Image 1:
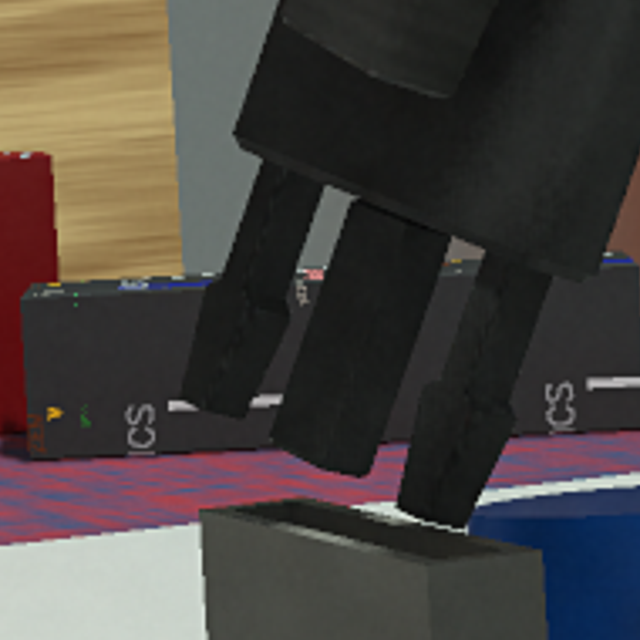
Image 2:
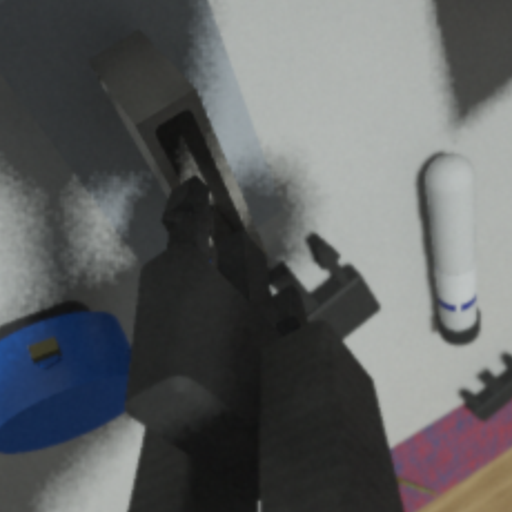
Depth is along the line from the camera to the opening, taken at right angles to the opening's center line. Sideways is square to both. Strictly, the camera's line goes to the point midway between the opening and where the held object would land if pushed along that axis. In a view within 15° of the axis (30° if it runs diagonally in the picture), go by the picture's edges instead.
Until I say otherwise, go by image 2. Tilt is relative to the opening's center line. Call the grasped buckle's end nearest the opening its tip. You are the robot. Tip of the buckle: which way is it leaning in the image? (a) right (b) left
a
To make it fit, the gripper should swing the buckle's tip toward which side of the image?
Left
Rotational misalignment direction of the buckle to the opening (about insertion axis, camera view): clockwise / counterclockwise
counterclockwise
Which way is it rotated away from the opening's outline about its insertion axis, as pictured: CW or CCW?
CCW
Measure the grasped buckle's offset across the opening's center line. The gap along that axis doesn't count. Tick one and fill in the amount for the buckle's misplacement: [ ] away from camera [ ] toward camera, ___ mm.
Away from camera, 7 mm
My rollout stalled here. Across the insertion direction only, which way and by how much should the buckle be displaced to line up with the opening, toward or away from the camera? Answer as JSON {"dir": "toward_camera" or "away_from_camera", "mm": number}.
{"dir": "toward_camera", "mm": 7}
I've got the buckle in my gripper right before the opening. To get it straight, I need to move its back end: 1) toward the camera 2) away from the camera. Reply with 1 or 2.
2
